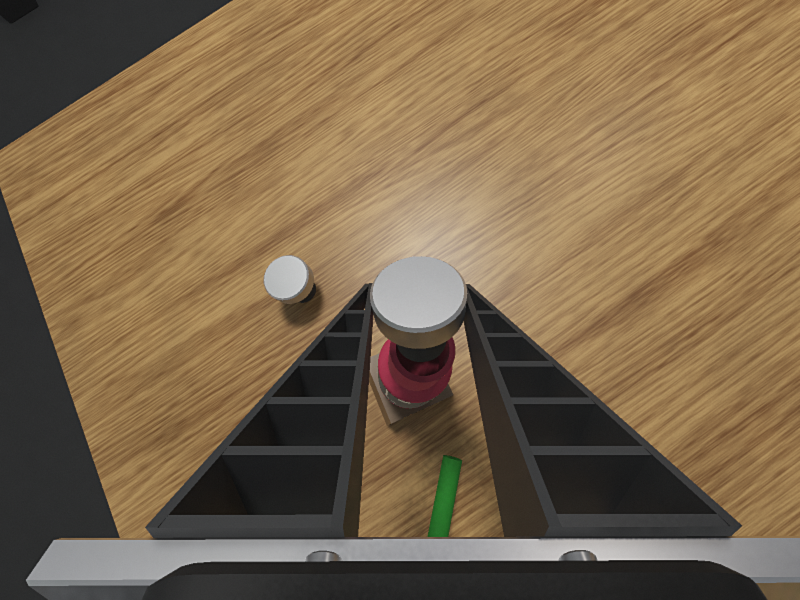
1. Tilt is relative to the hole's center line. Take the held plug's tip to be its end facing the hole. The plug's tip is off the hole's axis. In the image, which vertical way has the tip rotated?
Down
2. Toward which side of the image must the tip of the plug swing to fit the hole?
Left
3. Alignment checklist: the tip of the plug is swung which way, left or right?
right
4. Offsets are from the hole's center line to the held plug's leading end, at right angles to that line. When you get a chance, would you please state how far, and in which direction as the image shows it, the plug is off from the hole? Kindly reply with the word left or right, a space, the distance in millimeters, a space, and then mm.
left 2.0 mm
